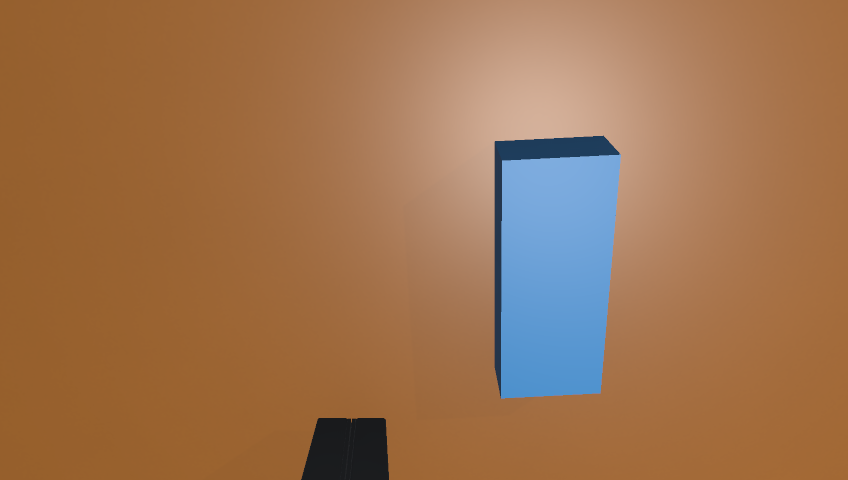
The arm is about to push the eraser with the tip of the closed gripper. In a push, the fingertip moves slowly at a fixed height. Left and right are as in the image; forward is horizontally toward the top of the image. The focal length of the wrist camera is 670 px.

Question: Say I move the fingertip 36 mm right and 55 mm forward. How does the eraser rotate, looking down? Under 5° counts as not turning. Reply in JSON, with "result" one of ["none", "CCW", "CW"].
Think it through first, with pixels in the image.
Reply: The push goes from [352, 443] to [537, 206].
In the image, it goes mostly up.
The center of mass is at [549, 273].
The push's line passes left of the center of mass.
Pushing up, left of the center of mass, turns it clockwise.
Answer: {"result": "CW"}
